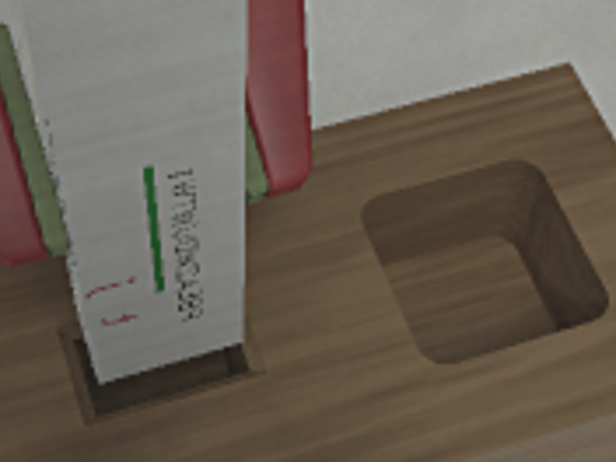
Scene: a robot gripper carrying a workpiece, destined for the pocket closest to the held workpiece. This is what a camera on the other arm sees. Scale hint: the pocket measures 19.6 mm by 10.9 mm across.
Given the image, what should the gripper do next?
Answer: It's lined up and straight, so slide it straight in.
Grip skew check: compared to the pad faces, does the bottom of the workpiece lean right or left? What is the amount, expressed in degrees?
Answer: 0 deg
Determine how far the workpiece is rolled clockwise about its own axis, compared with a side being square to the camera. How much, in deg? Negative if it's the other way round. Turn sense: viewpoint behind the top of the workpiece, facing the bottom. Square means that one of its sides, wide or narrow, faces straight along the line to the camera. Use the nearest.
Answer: -11
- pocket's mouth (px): (160, 349)
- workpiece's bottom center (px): (161, 331)
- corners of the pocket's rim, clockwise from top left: (72, 334), (223, 291), (250, 365), (94, 411)
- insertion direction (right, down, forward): [-0.02, 0.52, 0.85]
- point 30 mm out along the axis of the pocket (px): (146, 217)
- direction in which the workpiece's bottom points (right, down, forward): [-0.02, 0.52, 0.85]
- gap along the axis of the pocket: 3.6 mm
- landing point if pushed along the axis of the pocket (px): (162, 345)
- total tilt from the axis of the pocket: 0 deg
